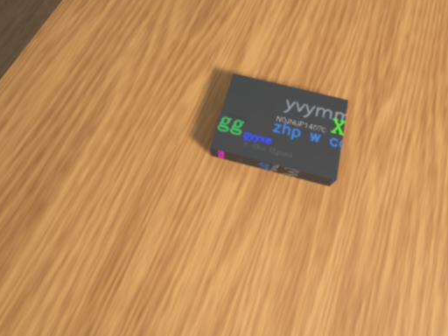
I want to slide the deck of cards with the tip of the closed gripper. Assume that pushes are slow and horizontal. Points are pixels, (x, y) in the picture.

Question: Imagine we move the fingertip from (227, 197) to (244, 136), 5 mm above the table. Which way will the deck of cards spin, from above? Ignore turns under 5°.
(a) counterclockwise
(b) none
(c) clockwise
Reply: c
